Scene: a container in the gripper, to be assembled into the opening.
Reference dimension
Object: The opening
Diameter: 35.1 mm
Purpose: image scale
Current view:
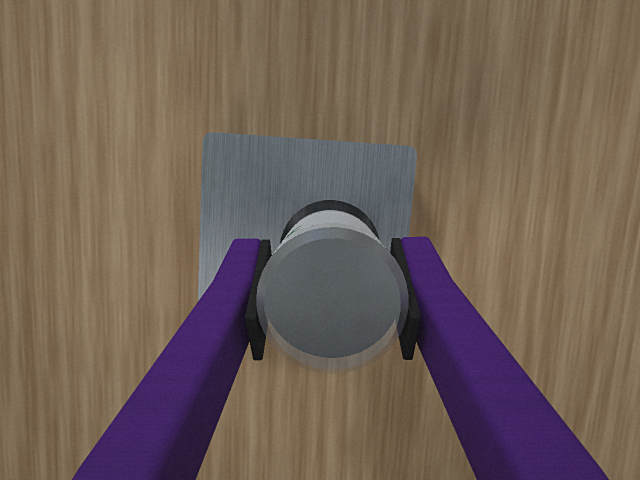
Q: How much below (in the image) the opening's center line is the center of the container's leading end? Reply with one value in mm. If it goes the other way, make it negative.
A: +1.4
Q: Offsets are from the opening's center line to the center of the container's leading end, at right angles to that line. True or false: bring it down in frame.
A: False
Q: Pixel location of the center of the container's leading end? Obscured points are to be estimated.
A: [330, 257]
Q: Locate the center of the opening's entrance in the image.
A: [329, 250]
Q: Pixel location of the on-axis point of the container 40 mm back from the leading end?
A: [331, 292]
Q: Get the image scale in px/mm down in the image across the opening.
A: 2.8
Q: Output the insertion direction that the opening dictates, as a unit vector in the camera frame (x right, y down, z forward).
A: [0.02, -0.14, 0.99]
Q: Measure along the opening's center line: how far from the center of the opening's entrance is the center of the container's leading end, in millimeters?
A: Hard to tell from nearly end-on: probably 0 to 12 mm. A side view would help.
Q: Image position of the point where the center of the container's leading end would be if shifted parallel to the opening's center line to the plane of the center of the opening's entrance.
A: [330, 254]
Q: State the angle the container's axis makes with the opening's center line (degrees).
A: 0°
